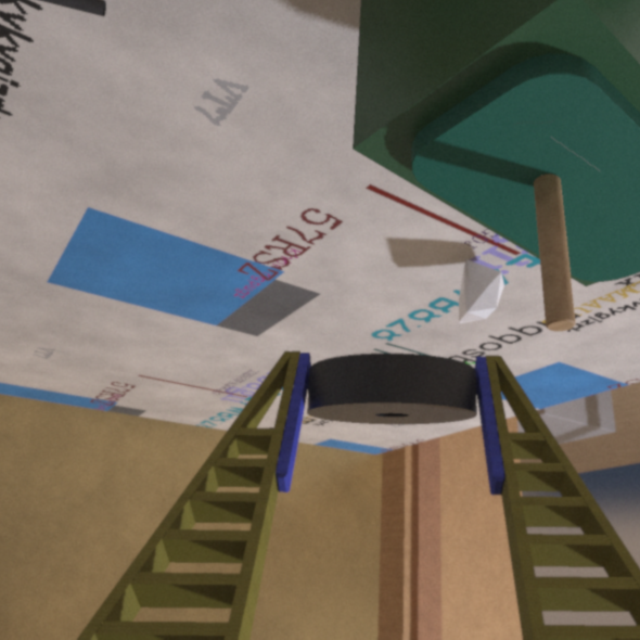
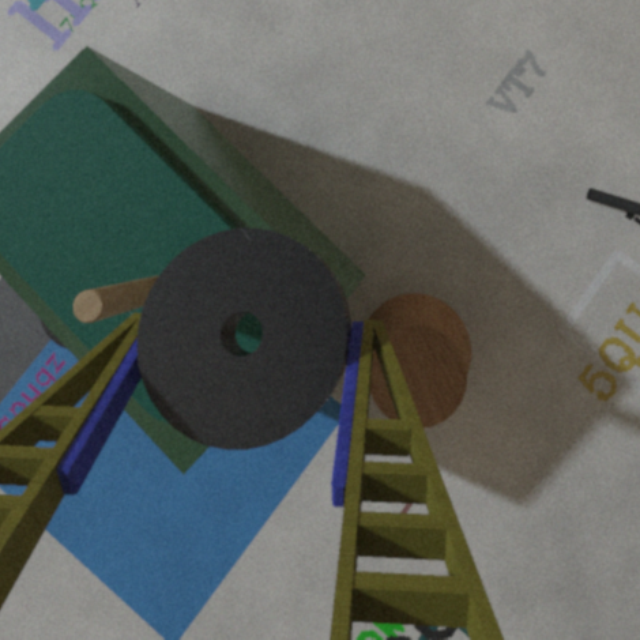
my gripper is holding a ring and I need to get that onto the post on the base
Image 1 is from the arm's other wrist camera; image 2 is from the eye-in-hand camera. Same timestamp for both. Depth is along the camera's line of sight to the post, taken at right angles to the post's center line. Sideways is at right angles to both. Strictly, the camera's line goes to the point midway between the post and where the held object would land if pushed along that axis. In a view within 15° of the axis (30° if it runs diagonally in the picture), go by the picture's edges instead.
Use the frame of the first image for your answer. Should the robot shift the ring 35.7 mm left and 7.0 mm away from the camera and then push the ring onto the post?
No. That move goes the wrong way. Swing the ring's rear end 8° towards the camera, pivoting on its leading end. Shift the ring 35.7 mm right and 7.0 mm away from the camera. Then push it straight on.
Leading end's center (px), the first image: [392, 370]
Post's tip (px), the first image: [560, 326]
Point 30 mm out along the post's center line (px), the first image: [573, 465]
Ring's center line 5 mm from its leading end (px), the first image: [392, 395]
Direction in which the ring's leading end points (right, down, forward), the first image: [0.01, -0.96, 0.27]
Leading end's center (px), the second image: [254, 332]
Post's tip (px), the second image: [88, 306]
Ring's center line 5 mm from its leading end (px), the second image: [247, 332]
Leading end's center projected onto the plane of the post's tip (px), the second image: [269, 321]
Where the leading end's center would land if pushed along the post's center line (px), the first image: [394, 319]
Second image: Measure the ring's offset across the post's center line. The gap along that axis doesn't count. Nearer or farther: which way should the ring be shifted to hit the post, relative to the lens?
Farther
